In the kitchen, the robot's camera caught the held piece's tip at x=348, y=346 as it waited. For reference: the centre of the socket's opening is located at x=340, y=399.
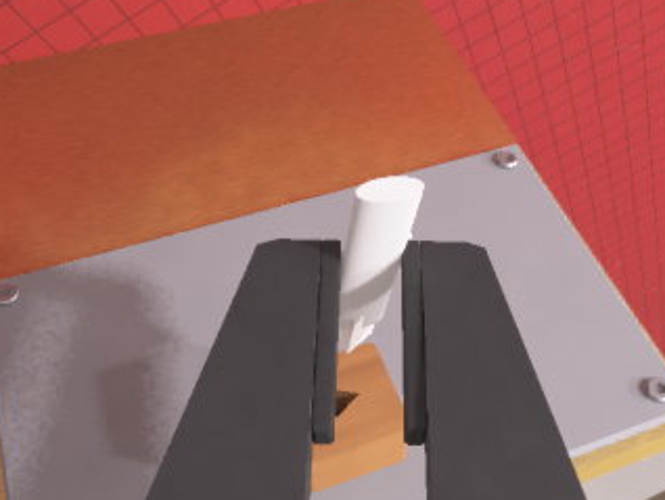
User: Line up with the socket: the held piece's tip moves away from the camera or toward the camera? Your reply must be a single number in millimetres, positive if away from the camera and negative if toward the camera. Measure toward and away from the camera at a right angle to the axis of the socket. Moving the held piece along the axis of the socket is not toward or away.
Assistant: 0.1

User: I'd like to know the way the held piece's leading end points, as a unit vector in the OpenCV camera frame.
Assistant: [-0.18, 0.55, 0.81]

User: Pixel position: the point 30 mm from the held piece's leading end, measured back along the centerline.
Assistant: x=383, y=214

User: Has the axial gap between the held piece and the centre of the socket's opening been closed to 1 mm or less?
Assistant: no

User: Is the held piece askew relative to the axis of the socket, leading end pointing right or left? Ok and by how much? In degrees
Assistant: left, 8°

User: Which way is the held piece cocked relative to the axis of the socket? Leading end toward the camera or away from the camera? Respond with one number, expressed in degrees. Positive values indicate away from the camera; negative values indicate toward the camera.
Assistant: 1

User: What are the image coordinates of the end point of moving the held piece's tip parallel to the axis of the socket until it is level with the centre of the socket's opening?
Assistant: x=349, y=399
